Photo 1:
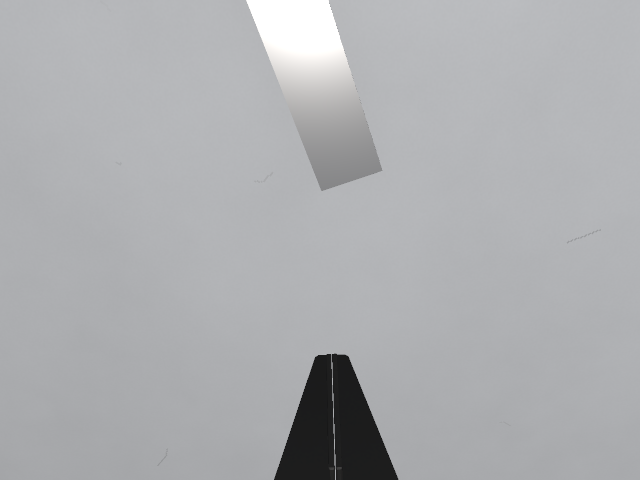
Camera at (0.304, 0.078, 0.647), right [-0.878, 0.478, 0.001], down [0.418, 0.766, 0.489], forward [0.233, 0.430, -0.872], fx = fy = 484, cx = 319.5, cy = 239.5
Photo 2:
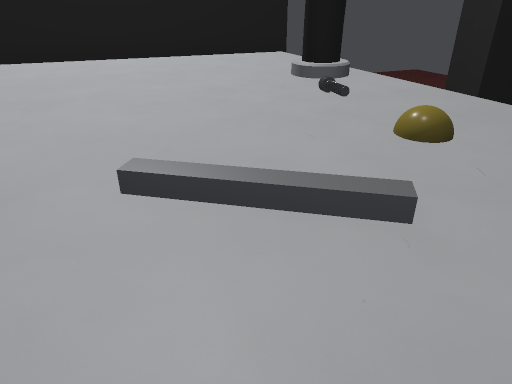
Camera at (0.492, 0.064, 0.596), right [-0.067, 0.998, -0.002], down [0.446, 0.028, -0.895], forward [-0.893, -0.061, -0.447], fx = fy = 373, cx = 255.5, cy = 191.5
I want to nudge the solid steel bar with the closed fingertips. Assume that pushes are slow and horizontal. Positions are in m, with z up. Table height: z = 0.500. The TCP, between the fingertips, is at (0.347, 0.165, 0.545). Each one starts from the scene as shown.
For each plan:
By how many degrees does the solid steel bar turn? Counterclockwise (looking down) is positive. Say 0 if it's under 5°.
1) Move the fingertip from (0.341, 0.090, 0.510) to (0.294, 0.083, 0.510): 23
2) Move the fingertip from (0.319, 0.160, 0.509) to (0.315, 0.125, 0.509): 0
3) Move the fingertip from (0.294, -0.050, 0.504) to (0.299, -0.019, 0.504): 0
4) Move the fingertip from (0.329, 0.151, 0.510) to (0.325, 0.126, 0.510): 0
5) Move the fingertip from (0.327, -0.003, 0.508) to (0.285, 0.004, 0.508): -20
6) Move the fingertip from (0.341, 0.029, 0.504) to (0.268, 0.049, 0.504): -39
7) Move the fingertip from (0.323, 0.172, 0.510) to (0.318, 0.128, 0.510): 0
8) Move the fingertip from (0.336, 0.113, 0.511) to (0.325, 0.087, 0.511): 0
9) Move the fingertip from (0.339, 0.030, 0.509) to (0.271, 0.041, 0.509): -35
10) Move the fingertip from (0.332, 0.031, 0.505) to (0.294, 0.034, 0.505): -20
